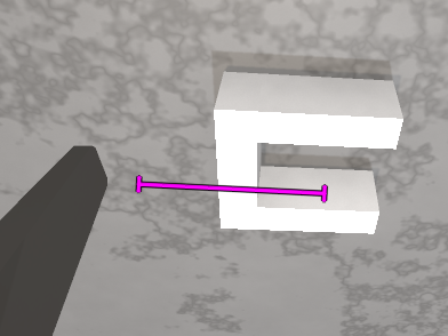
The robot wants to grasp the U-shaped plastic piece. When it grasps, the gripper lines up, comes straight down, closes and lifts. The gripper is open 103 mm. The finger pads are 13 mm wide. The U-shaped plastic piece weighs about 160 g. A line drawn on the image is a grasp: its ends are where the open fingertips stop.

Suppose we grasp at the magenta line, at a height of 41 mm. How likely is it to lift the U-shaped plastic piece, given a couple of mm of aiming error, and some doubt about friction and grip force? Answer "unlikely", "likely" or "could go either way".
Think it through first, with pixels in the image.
Open fingertips: (138, 184) and (324, 193)
Way in: clear.
Between the pads: nothing. They close 9 mm short of it.
Answer: unlikely
